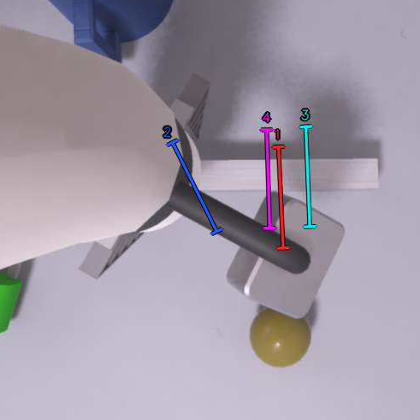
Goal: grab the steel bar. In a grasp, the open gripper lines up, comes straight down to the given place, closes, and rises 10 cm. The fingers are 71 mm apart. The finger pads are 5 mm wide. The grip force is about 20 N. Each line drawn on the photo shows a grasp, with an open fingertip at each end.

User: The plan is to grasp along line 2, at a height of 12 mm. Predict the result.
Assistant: It swings in the fingers, since they grip too far from its center of mass.
